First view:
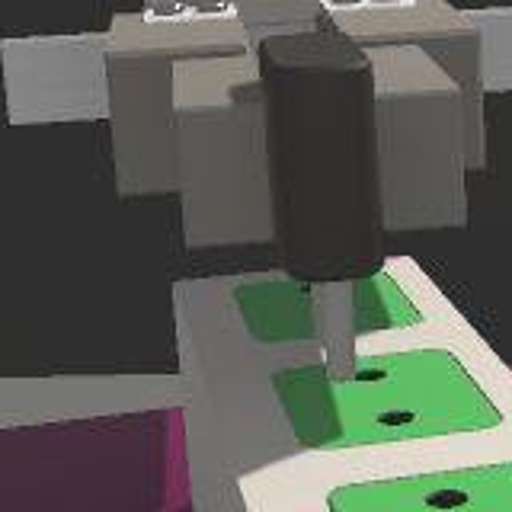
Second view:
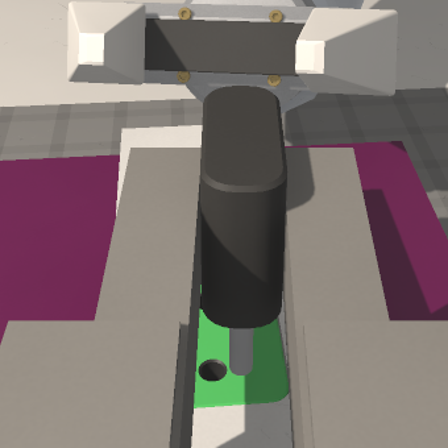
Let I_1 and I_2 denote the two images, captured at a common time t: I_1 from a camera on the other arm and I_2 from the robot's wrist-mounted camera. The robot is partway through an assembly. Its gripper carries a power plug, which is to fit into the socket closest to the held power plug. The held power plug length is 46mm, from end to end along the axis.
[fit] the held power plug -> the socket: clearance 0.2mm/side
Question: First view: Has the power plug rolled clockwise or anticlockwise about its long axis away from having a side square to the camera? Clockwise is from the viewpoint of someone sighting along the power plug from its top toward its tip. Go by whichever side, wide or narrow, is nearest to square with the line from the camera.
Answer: Anticlockwise
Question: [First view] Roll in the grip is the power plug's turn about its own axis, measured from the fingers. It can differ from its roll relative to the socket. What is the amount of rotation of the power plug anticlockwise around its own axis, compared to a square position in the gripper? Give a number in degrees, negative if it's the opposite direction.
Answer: +1
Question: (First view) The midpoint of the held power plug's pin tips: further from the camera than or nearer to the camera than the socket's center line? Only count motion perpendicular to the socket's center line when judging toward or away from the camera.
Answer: Further
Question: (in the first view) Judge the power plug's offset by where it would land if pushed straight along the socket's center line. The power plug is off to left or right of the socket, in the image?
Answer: Left
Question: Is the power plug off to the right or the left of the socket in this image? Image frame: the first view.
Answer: The left
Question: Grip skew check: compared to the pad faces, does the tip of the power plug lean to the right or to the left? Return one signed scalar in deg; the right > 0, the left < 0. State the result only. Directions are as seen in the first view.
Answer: +1
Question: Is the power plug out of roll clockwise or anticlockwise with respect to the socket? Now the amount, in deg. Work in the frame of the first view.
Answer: 4° clockwise
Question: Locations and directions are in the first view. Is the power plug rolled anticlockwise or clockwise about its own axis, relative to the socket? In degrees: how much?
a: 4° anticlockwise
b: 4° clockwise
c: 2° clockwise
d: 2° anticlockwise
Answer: b
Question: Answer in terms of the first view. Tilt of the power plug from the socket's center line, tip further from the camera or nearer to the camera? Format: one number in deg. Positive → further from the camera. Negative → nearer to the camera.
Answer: 0
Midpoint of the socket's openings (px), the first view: [381, 395]
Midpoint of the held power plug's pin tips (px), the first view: [335, 356]
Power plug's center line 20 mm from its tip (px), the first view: [325, 227]
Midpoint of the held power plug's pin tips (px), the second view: [240, 331]
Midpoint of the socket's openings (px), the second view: [210, 333]
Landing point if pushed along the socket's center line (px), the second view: [240, 350]
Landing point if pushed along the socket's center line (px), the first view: [337, 389]
